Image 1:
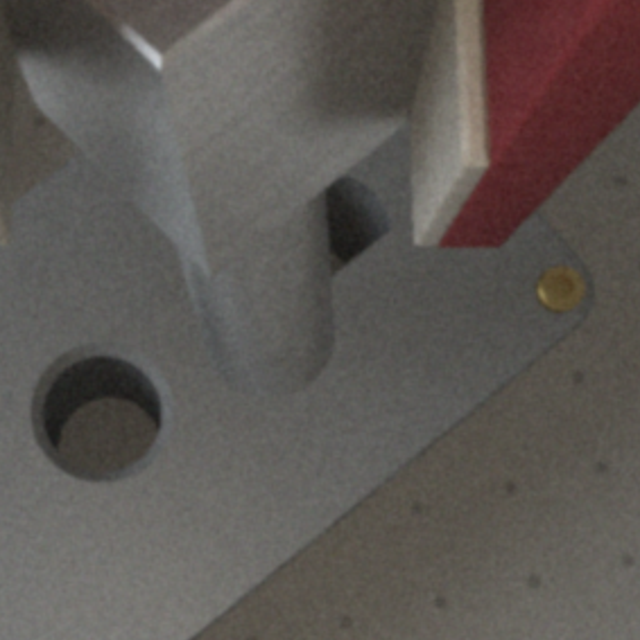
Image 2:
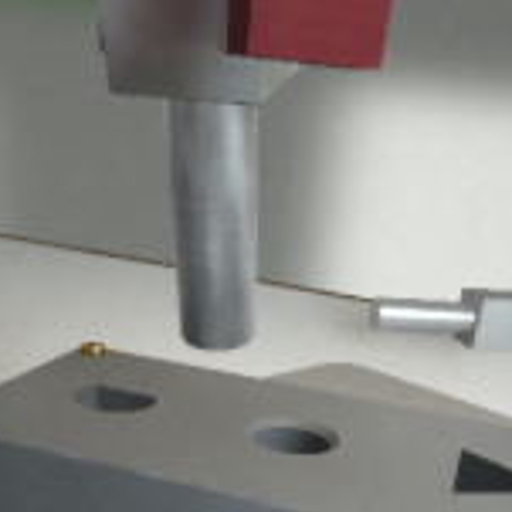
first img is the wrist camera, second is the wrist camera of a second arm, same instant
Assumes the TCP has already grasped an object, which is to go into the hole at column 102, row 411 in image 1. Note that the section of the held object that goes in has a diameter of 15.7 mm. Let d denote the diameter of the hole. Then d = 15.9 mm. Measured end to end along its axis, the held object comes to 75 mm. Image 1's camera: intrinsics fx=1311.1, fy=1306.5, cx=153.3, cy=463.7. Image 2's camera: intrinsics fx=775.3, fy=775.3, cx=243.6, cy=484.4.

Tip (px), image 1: [269, 338]
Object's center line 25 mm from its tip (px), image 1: [251, 232]
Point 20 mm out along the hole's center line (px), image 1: [95, 380]
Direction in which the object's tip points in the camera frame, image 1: [0.16, 0.35, 0.92]
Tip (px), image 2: [218, 331]
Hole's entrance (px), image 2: [292, 434]
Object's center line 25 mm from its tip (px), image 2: [214, 210]
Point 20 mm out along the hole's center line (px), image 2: [305, 336]
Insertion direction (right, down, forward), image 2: [-0.09, 0.90, 0.44]
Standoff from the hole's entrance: 16 mm
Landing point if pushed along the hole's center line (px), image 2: [212, 402]
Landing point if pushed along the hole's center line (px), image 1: [259, 366]
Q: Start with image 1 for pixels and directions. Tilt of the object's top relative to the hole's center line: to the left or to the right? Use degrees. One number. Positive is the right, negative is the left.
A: -9
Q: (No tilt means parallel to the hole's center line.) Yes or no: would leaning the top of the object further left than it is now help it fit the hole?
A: no
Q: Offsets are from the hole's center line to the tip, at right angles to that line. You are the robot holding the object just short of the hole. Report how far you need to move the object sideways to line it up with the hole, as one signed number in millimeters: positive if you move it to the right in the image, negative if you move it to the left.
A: -21 mm
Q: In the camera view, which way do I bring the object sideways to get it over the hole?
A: To the left
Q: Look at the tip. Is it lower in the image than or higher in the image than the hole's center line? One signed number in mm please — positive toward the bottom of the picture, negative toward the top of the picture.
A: -6
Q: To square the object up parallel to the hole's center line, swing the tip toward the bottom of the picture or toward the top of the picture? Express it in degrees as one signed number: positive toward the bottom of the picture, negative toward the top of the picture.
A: -13
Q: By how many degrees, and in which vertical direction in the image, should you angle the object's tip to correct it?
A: 13° up
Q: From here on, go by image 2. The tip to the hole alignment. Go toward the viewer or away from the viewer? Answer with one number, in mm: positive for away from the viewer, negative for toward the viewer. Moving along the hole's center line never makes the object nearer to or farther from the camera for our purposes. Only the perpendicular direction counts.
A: -13
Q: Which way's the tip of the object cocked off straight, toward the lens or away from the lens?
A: Away
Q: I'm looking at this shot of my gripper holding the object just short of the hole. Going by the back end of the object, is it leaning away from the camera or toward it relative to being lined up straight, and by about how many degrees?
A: Toward the camera, 15°
